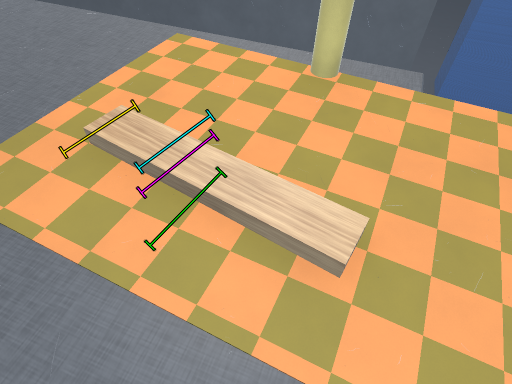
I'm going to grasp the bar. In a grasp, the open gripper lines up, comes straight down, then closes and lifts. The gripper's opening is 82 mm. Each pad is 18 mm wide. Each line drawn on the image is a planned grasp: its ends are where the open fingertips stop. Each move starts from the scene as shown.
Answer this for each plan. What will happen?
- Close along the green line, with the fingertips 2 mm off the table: A finger hits the bar on the way in.
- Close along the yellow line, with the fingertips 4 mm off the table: It's held firmly, and lifts cleanly.
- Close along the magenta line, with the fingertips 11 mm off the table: It's held firmly, and lifts cleanly.
